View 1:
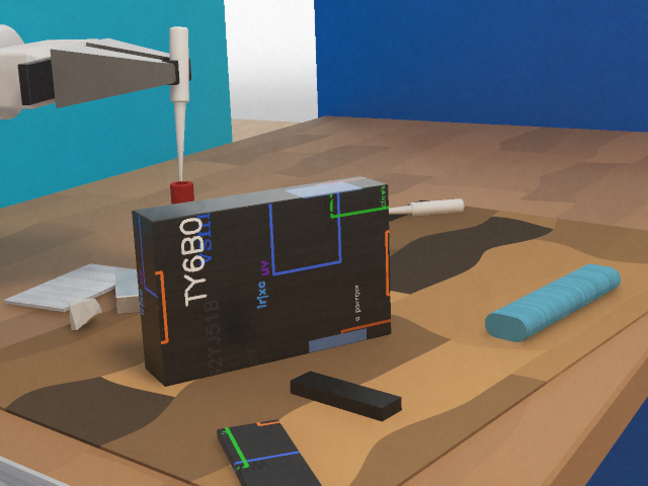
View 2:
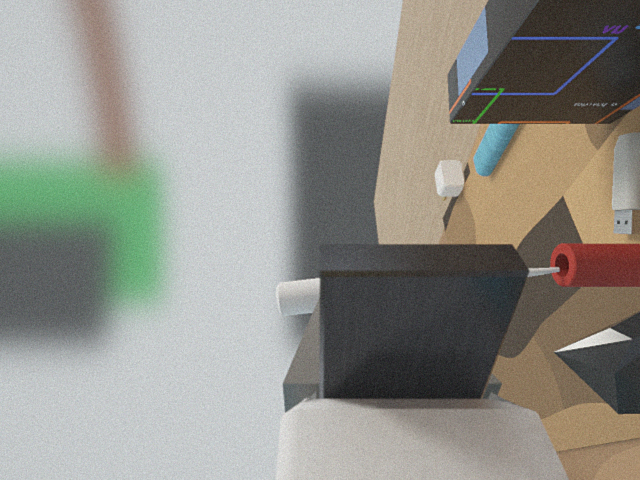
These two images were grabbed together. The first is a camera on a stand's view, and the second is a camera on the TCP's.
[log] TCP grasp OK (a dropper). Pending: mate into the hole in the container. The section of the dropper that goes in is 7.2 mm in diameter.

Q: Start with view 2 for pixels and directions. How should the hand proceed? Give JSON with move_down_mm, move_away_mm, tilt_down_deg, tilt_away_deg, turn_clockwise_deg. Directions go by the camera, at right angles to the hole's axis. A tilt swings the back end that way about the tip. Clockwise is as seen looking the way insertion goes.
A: {"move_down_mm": -1.4, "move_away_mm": 0.0, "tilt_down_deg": -6, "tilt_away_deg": -5, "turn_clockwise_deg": 0}
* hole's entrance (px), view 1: (181, 183)
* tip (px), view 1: (180, 181)
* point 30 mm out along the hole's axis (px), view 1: (178, 134)
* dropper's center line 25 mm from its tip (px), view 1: (180, 139)
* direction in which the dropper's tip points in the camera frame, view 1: [0.00, 0.99, 0.13]
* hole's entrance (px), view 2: (561, 265)
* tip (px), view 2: (558, 269)
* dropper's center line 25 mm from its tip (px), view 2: (478, 278)
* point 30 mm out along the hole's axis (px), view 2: (468, 265)
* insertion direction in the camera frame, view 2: [1.00, 0.00, 0.00]
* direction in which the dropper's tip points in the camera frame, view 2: [0.99, -0.12, -0.08]
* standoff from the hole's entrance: 1.1 mm
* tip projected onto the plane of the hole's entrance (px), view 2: (561, 269)
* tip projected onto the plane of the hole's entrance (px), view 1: (180, 182)
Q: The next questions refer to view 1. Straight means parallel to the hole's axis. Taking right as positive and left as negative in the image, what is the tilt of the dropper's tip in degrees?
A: -3°
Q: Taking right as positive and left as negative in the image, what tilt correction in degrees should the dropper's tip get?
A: 3°
